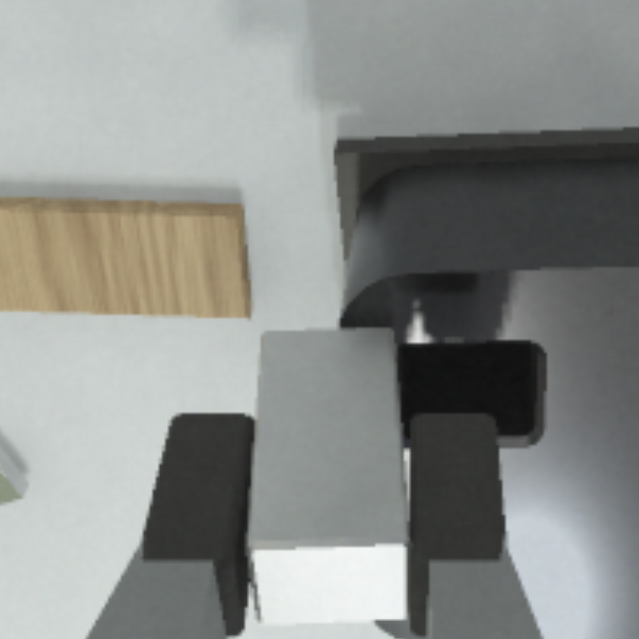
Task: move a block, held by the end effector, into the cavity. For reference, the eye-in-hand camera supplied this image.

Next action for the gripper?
Tilt the block's tail end 5° left and 3° to the near side, pivoting on its leading end. Roll it 3° counterclockwise, as seen from its tail end. Shift the block 18.1 mm right and 3.9 mm to the far side. Then slide it straight in.
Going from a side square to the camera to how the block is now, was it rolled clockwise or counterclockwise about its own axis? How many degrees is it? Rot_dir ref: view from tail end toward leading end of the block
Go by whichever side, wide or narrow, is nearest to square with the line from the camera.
Counterclockwise, 3°
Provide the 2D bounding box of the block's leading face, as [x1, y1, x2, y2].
[266, 328, 389, 404]
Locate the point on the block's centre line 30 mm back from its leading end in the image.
[331, 531]
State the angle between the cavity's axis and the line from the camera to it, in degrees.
35°
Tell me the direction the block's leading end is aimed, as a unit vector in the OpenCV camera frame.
[-0.06, -0.69, 0.72]
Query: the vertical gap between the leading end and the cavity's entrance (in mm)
1.2 mm
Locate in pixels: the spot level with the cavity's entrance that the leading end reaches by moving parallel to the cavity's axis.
[330, 362]
